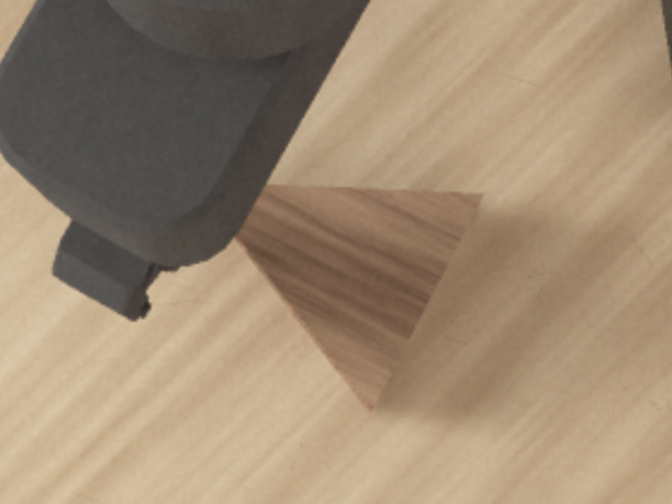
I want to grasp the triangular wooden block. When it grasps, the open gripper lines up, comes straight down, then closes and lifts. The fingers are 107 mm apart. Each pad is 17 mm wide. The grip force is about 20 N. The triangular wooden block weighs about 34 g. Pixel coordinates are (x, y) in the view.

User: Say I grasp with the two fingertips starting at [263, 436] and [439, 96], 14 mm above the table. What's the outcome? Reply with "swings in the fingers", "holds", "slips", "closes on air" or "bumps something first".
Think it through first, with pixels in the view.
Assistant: Way in: clear.
The fingers overlap it by 10 mm from their tips.
Width at the pads: 53 mm
Once gripped, the pads press on it about 25° from head-on.
Weight: about 34 g
Center of mass: [349, 266], 1 mm horizontally from the middle of where it's gripped
The pads can hold that.
Answer: holds
